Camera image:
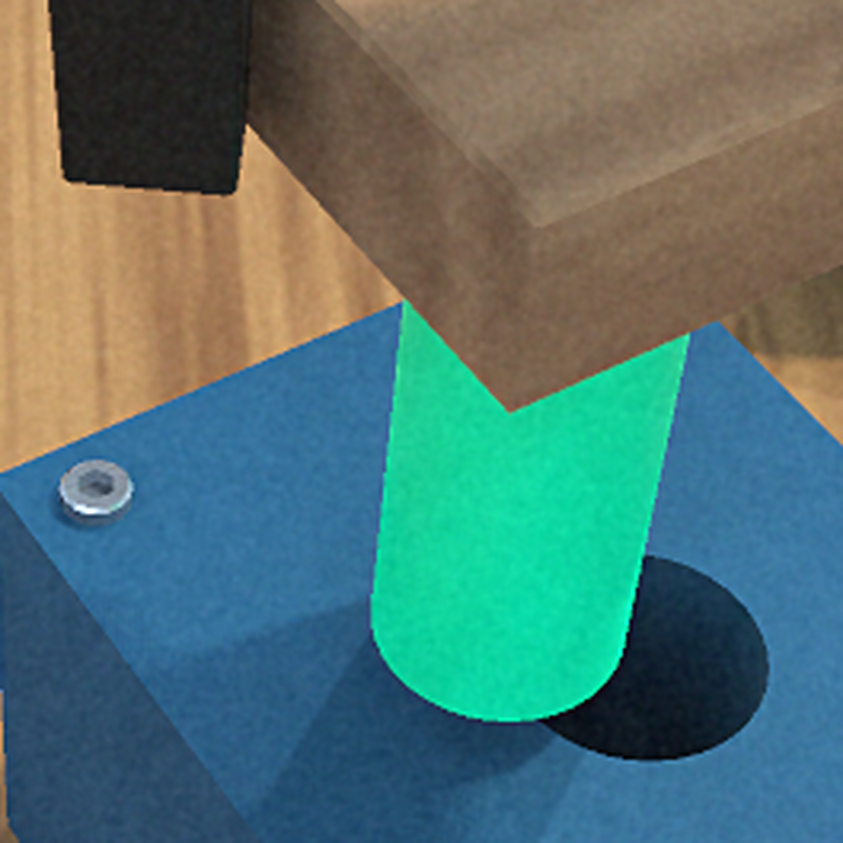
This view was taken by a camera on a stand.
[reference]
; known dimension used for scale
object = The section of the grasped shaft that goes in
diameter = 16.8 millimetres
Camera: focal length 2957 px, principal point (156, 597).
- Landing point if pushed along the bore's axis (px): (491, 664)

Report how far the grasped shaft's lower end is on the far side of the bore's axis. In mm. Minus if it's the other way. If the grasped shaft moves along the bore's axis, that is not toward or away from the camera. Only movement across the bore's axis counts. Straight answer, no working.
-3.2

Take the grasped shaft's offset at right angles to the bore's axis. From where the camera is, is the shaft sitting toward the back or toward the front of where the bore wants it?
front
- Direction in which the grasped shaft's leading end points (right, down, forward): [-0.01, 0.63, 0.77]
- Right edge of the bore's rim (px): (768, 678)

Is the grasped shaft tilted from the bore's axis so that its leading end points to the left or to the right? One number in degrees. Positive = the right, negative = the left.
0
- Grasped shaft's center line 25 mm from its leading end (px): (538, 365)
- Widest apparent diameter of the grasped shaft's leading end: 228 px
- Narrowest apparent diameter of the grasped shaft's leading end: 174 px
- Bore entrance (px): (635, 654)
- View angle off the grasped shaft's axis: 39°
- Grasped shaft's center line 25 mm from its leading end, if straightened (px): (538, 365)
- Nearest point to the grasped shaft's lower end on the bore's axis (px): (643, 617)
